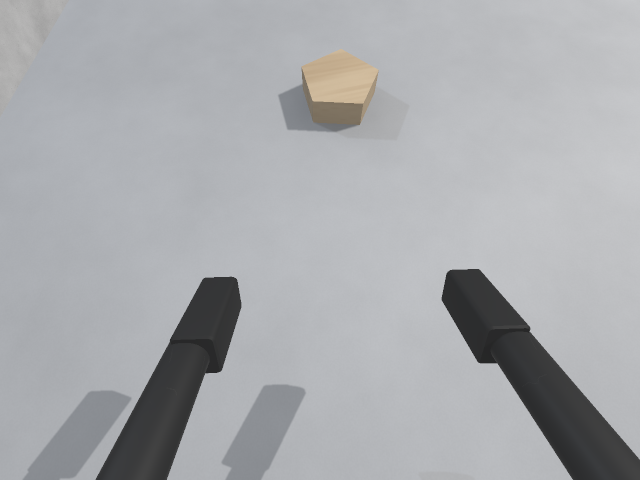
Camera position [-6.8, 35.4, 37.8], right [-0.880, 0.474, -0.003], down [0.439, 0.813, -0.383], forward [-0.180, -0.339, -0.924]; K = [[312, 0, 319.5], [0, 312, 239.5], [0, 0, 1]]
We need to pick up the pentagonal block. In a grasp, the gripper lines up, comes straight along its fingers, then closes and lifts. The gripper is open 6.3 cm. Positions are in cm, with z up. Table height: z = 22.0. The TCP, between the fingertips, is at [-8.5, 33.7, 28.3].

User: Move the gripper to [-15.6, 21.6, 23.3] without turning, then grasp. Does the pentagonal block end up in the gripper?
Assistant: Yes

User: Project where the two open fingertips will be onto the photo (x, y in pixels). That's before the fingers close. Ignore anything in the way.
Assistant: [289, 90] and [389, 87]

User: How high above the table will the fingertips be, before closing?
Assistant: 1.3 cm
